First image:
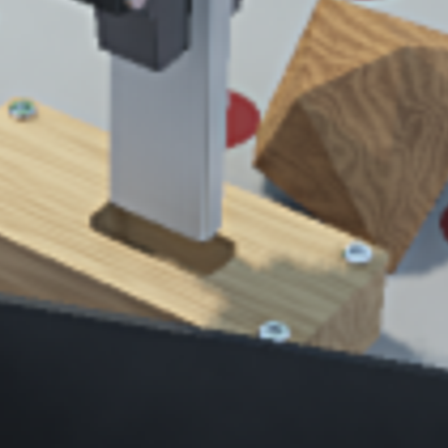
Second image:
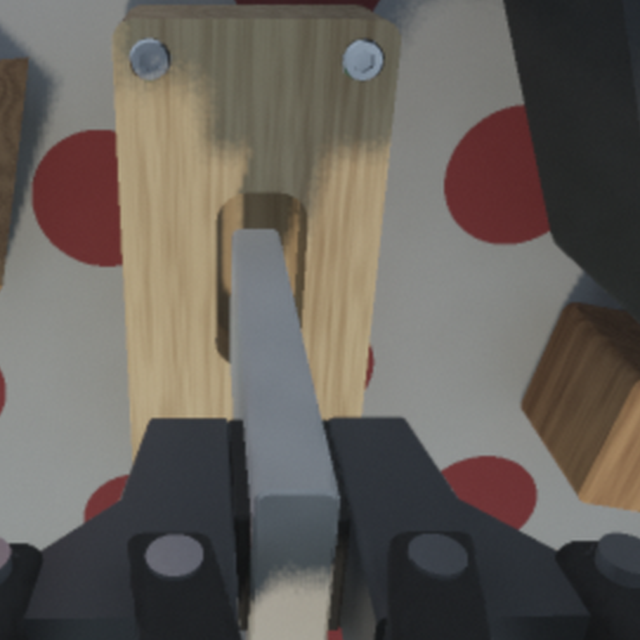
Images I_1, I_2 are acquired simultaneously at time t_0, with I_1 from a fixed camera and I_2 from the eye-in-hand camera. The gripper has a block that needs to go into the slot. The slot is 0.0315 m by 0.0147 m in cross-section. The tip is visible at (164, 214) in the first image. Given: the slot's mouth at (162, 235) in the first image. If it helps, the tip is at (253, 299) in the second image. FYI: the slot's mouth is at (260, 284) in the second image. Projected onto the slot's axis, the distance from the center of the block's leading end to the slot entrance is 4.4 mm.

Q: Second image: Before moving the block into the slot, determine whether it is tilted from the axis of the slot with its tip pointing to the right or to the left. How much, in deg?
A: 0°
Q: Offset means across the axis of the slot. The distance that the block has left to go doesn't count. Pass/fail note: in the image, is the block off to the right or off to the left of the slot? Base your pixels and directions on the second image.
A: Off to the left
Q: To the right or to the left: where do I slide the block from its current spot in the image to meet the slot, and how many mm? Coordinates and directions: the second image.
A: To the right, 1.4 mm
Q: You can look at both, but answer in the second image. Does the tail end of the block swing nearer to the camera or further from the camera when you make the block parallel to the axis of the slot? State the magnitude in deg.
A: 0°
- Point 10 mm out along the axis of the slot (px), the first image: (163, 196)
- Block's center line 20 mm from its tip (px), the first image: (166, 133)
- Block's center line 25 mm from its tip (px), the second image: (263, 379)
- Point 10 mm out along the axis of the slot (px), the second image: (264, 311)
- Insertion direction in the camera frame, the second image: [-0.01, -0.45, 0.89]
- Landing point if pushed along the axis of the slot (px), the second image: (251, 287)
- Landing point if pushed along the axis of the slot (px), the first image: (164, 231)
